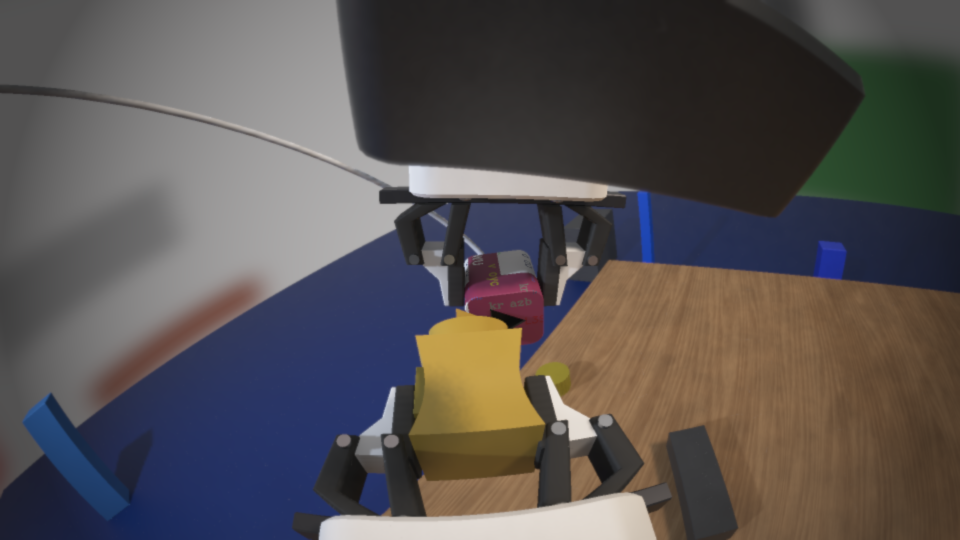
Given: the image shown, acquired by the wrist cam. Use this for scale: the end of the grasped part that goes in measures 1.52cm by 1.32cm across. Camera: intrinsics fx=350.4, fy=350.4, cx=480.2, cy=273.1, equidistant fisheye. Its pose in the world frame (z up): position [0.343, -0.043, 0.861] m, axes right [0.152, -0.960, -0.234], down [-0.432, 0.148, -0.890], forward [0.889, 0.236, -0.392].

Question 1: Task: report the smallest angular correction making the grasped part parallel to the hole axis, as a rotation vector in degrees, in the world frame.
[0, 2, -1]
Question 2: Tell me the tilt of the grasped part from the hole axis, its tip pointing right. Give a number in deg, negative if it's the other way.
-2
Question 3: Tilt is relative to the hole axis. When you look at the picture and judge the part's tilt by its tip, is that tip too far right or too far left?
The tip is too far left.
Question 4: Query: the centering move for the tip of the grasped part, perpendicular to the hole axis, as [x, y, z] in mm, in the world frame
[3.7, -14.2, -7.9]
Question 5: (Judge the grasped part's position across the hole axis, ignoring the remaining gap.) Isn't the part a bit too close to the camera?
Yes
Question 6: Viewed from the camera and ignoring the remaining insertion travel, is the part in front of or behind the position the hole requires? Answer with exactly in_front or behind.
in_front
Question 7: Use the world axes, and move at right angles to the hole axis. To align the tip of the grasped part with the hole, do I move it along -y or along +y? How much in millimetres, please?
14.2 mm -y
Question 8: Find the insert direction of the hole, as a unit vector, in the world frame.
[0.97, 0.17, 0.16]
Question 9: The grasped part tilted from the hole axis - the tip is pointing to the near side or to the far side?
near side
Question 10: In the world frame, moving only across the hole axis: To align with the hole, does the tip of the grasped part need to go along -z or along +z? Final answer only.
-z
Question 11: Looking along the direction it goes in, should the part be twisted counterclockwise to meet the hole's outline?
Yes.
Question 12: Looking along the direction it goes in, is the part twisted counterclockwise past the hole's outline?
No.
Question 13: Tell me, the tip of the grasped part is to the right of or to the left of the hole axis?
left
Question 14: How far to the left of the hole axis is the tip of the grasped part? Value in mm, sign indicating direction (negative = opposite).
+15.7
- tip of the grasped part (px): (467, 320)
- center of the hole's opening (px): (503, 323)
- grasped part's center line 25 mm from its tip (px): (470, 364)
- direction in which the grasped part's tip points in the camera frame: [-0.08, -0.55, 0.83]
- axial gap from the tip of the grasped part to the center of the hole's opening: 2.6 mm
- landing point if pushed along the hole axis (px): (467, 316)
